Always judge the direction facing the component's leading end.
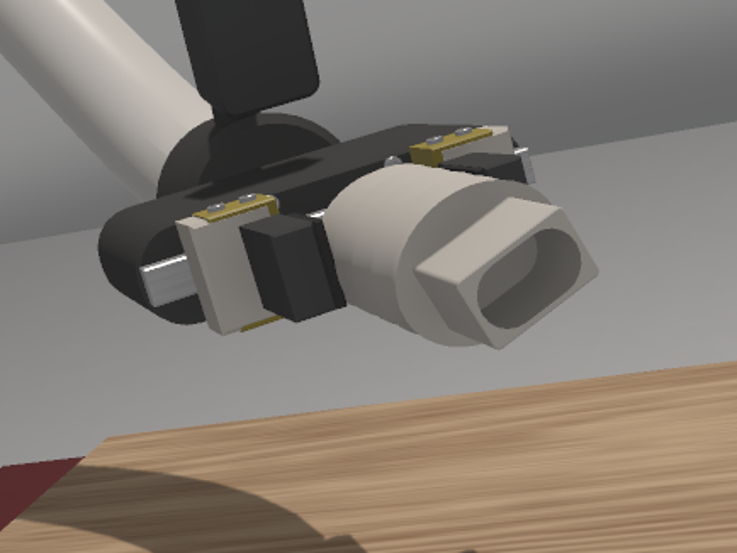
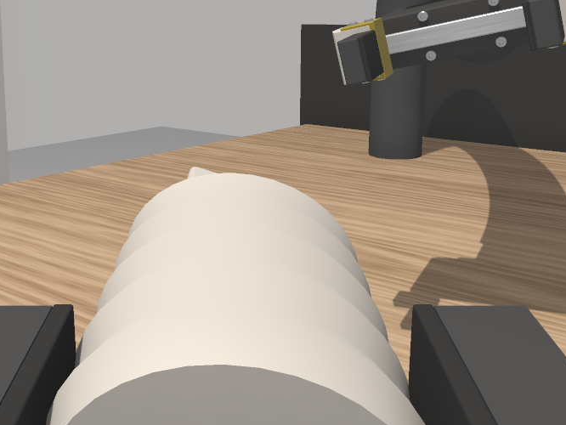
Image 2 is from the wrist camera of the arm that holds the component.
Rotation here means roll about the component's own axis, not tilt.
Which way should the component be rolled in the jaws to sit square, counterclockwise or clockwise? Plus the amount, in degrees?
18 degrees clockwise
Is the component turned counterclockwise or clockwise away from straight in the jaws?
counterclockwise
